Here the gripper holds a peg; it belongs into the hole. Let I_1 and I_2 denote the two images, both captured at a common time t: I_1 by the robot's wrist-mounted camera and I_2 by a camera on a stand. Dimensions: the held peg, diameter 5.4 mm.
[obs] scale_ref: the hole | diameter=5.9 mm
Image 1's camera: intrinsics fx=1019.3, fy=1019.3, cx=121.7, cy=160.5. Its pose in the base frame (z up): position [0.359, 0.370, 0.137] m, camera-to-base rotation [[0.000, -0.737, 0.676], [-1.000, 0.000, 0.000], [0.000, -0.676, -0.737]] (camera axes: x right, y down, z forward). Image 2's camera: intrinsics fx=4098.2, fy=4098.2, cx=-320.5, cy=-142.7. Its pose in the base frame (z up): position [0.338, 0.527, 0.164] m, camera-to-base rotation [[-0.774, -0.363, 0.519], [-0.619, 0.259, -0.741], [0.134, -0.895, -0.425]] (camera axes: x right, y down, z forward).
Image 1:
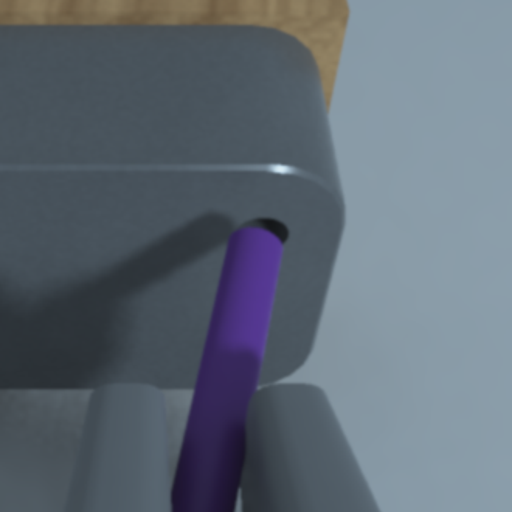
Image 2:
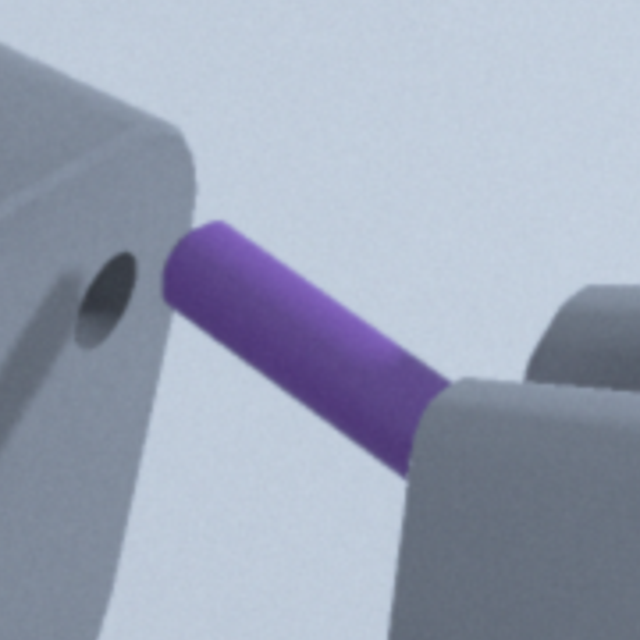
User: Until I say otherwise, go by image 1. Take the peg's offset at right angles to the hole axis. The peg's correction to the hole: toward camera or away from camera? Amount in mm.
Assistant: Away from camera, 5.8 mm.

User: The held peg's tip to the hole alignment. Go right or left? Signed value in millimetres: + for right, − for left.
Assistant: 0.6

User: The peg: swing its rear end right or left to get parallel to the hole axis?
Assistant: right

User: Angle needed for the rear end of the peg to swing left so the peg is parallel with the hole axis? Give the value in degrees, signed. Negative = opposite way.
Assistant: -14
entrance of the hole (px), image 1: (261, 235)
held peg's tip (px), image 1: (256, 241)
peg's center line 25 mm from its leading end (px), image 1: (207, 476)
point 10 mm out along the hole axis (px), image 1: (270, 314)
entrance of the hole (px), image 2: (106, 301)
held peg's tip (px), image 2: (192, 261)
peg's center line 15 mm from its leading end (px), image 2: (398, 409)
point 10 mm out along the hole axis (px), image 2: (263, 380)
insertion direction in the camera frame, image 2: [-0.77, -0.36, 0.52]
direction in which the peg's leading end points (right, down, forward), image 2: [-0.60, -0.43, 0.68]
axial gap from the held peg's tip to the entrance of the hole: 5.2 mm
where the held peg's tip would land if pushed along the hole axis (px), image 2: (109, 220)
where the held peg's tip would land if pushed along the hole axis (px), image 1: (251, 200)
